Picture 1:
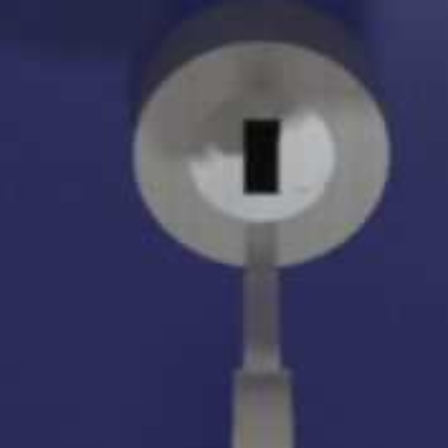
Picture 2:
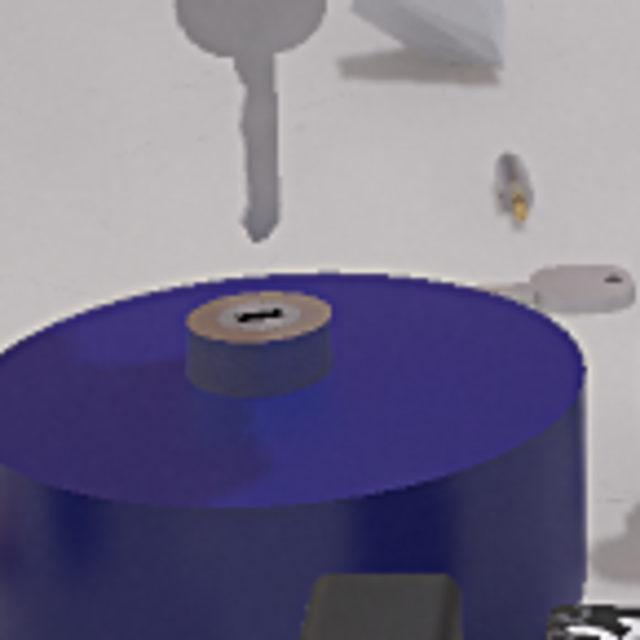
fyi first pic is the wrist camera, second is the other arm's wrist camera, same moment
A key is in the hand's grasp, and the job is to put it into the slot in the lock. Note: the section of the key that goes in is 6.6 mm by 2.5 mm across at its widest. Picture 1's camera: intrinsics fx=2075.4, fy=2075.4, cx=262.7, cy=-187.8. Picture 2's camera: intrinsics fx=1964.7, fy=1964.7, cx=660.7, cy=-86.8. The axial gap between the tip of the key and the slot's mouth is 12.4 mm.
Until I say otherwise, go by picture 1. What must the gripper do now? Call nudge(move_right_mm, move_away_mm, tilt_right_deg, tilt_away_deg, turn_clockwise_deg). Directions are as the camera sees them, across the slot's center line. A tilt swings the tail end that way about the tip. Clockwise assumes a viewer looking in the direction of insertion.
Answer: nudge(0.0, 0.0, 0, 0, 0)
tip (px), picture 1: (261, 233)
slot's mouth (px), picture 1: (261, 157)
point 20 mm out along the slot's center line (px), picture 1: (261, 285)
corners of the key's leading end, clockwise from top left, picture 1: (245, 222), (276, 222), (276, 243), (245, 243)
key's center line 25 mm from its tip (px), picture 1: (262, 423)
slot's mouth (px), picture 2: (259, 316)
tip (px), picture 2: (257, 239)
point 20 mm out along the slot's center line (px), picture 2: (256, 191)
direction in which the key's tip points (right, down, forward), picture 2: [0.00, 0.99, 0.15]
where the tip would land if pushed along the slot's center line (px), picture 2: (259, 316)
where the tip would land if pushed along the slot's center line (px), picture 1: (261, 157)
